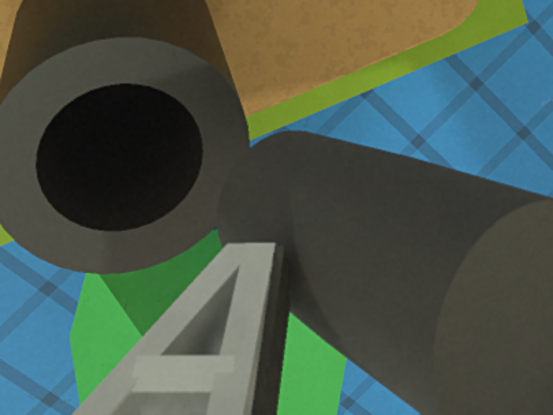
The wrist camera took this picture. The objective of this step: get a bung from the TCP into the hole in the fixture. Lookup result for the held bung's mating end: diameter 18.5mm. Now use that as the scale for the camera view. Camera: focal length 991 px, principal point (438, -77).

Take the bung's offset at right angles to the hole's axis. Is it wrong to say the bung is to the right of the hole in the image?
No

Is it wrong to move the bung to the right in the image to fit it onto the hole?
Yes

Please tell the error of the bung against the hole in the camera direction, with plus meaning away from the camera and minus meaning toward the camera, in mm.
+3 mm

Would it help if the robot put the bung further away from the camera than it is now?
No

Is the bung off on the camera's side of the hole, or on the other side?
the other side

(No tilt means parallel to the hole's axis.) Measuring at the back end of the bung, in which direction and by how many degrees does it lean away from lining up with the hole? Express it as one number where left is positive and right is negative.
-20°

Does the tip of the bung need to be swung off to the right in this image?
Yes.

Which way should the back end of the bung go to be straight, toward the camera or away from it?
Away from the camera, by 9°.

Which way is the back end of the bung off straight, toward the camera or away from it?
Toward the camera, by 9°.
